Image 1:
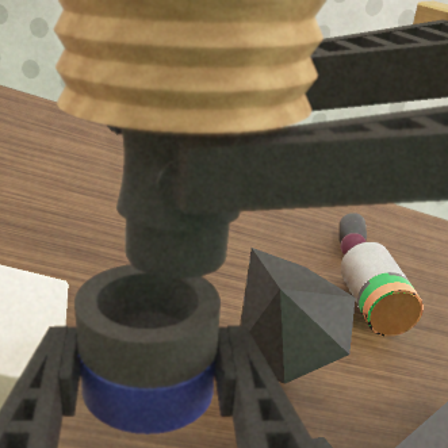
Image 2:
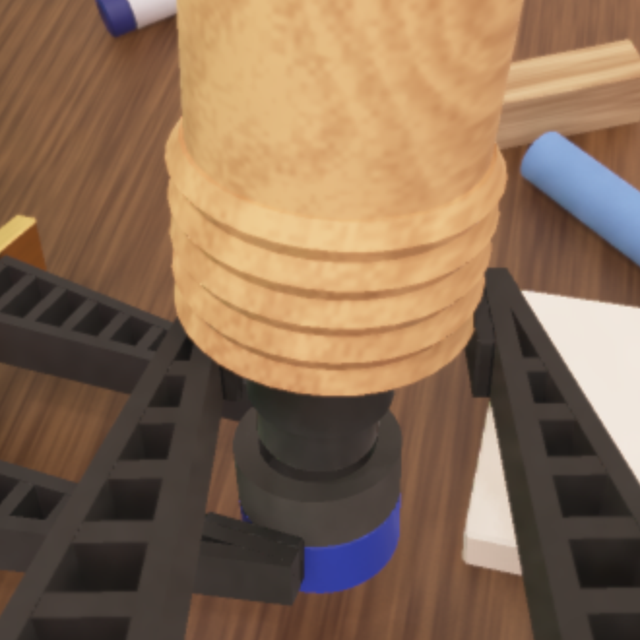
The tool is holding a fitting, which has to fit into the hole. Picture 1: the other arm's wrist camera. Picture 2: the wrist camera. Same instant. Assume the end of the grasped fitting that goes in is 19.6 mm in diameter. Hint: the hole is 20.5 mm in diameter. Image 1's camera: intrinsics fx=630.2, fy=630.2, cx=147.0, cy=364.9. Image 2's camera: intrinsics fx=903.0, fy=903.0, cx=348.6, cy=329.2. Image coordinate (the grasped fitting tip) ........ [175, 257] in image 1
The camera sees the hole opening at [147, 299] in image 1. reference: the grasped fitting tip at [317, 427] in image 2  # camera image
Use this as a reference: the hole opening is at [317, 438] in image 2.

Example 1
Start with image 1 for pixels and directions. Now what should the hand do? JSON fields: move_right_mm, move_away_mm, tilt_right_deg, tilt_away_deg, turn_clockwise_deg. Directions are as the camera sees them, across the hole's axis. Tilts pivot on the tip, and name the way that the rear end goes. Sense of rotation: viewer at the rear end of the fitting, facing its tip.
{"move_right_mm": -5.4, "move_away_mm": -2.4, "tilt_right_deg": -1, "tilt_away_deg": -6, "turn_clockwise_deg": 0}
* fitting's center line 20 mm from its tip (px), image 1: [181, 153]
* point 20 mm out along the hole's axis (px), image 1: [147, 205]
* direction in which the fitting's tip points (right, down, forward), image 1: [-0.02, 0.84, 0.54]
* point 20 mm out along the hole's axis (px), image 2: [313, 347]
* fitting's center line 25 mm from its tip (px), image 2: [326, 308]
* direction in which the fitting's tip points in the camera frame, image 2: [-0.07, 0.76, 0.64]
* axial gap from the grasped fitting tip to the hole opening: 8.1 mm
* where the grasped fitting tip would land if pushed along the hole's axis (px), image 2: [318, 463]
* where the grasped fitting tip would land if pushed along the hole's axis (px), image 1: [174, 293]
